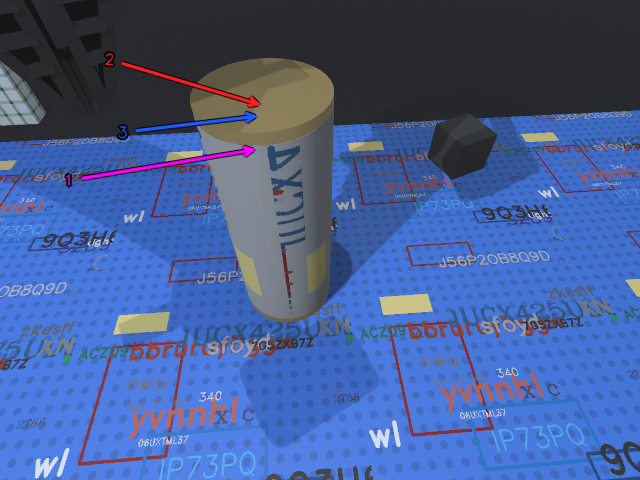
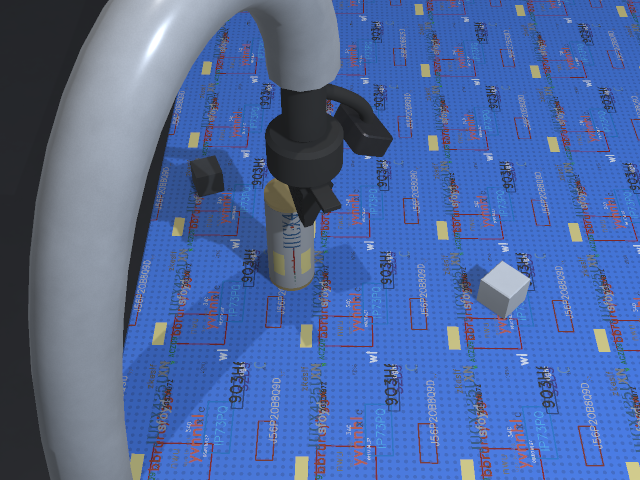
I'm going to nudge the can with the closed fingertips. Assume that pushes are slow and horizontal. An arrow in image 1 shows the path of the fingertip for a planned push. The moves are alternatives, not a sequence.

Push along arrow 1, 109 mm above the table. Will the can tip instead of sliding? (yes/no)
yes

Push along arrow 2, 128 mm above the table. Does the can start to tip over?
Yes
